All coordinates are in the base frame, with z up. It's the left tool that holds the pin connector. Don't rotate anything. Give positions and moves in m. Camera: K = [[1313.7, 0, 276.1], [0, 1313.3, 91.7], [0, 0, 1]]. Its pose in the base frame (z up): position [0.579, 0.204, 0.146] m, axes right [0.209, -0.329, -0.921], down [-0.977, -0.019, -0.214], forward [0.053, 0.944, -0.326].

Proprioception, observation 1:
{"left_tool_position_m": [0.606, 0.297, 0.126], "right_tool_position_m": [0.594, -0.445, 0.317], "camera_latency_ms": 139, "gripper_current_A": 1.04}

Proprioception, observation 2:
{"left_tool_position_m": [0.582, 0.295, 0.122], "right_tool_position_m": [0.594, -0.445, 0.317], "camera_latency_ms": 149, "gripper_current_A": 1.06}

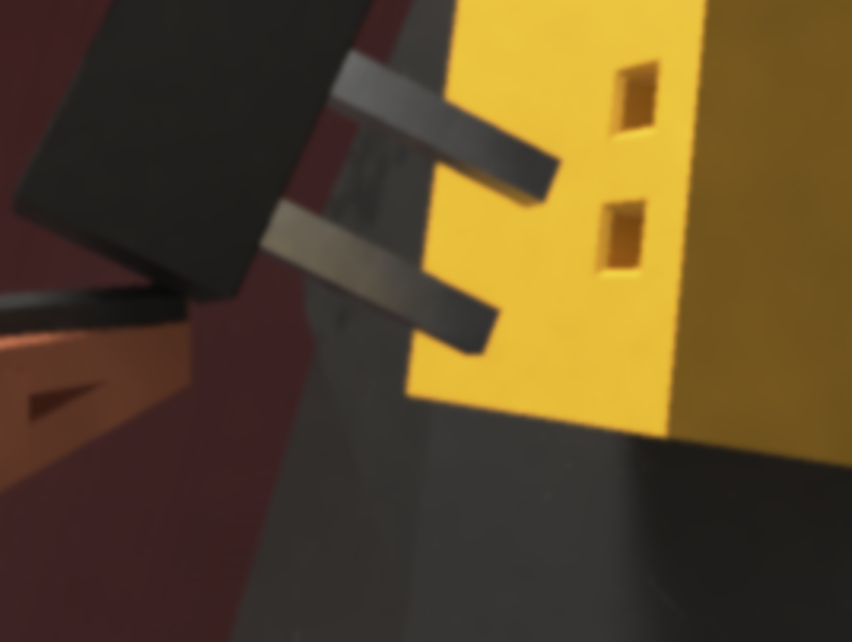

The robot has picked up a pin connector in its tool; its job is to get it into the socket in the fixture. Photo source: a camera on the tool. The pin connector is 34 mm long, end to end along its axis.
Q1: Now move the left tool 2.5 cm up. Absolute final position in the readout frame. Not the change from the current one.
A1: [0.582, 0.295, 0.147]
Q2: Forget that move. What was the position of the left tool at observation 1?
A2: [0.606, 0.297, 0.126]
